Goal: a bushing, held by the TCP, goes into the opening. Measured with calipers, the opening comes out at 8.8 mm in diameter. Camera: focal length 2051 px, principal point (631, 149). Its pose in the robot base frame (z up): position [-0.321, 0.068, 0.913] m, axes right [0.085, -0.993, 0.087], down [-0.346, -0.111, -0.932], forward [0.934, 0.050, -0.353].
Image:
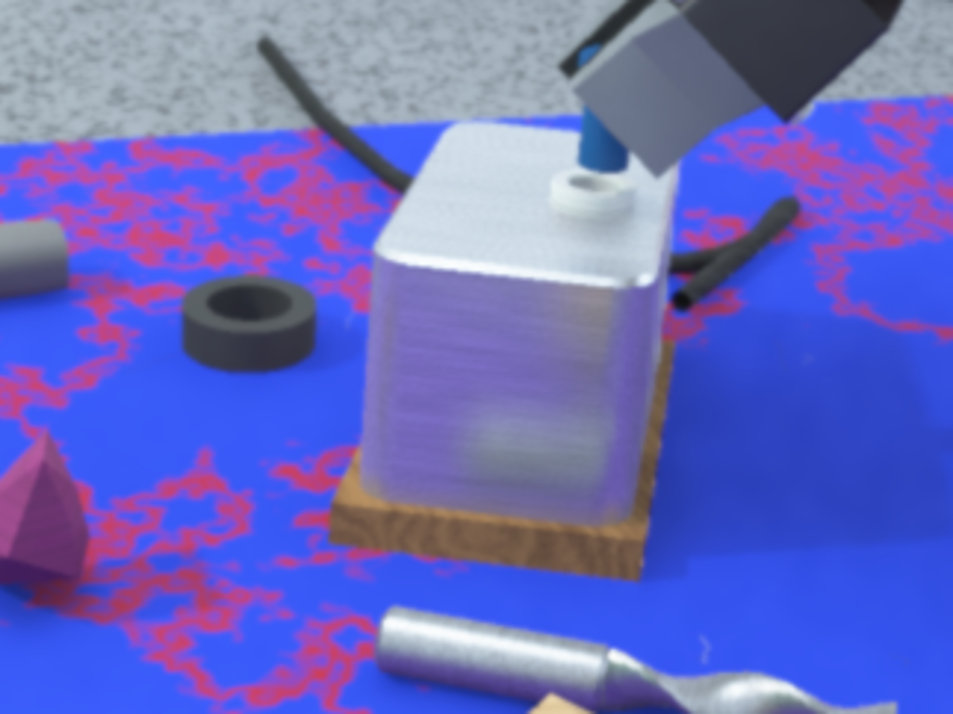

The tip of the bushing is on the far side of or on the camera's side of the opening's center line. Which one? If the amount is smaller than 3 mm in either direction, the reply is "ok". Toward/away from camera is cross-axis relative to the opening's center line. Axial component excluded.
camera's side
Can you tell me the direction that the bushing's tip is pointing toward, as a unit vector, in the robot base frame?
[0.03, 0.03, -1.00]
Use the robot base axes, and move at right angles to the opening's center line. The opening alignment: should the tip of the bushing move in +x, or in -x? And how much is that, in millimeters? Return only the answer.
6.9 mm +x
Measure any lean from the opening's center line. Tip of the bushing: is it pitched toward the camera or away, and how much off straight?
Away, 6°
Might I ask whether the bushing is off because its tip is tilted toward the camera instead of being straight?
No
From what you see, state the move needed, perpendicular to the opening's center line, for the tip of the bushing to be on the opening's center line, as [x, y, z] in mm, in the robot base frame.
[6.9, 1.5, -0.6]
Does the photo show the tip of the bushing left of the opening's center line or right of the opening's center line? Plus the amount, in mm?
1.0 mm right
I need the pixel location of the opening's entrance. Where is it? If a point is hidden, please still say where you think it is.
(594, 182)
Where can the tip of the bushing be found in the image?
(602, 163)
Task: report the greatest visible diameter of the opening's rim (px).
53
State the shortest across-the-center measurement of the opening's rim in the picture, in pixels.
16
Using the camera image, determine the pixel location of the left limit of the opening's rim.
(568, 180)
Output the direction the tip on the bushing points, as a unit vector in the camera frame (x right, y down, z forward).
[-0.12, 0.92, 0.38]
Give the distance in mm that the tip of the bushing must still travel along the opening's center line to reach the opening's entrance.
5.5 mm
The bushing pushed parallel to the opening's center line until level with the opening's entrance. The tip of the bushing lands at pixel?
(599, 195)
